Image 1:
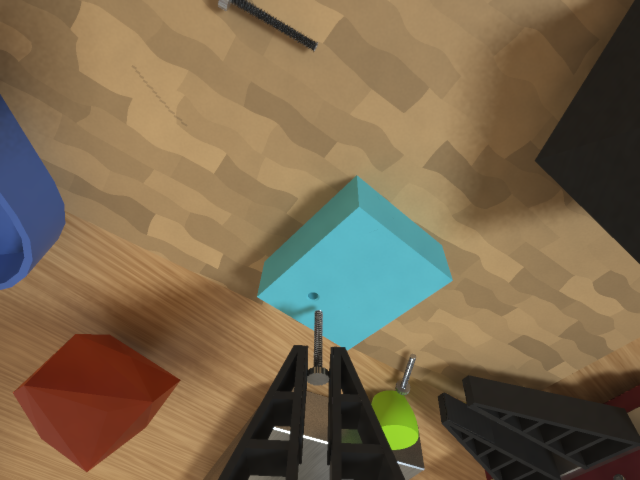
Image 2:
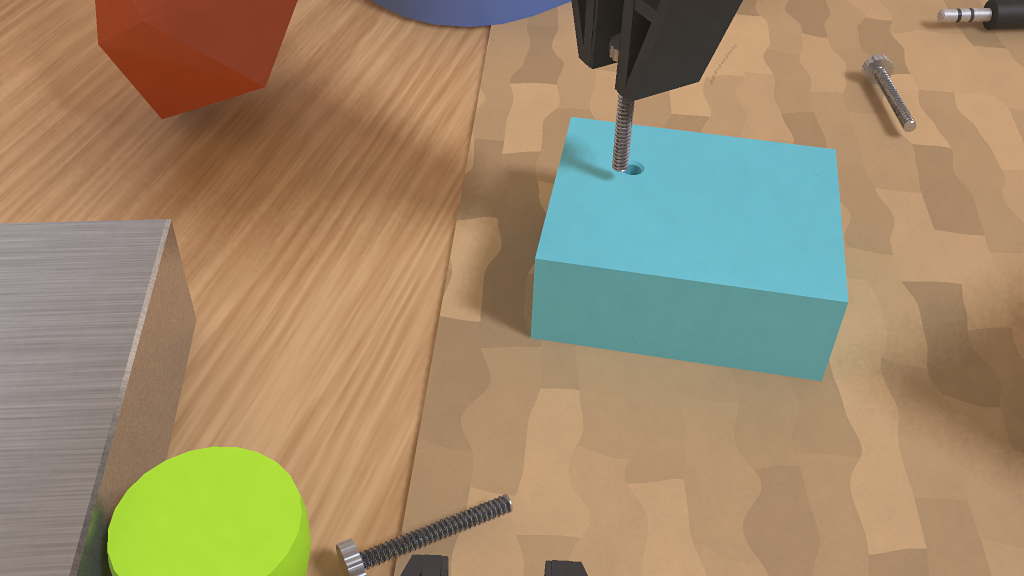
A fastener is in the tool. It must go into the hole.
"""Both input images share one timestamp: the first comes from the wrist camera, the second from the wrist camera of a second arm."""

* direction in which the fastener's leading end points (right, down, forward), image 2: [0.00, 0.70, 0.71]
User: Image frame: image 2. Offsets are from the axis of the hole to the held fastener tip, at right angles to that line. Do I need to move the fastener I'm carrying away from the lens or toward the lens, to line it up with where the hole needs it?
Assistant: I need to move it away from the lens.
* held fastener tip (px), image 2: [619, 167]
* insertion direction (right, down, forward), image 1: [0.02, -0.61, 0.79]
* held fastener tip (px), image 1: [318, 312]
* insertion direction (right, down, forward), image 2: [-0.03, 0.74, 0.68]
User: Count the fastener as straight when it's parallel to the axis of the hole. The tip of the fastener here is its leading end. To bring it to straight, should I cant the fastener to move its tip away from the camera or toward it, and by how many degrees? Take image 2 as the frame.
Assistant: Tip toward the camera, 3°
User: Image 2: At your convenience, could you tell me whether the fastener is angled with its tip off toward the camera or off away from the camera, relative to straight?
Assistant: Away
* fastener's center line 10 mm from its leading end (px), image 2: [624, 122]
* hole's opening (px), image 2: [631, 167]
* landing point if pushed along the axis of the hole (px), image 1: [318, 306]
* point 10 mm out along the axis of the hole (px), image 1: [311, 318]
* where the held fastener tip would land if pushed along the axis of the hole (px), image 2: [618, 180]
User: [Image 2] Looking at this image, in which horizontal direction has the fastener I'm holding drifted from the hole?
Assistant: To the left.
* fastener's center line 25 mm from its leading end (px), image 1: [317, 376]
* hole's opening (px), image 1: [312, 296]
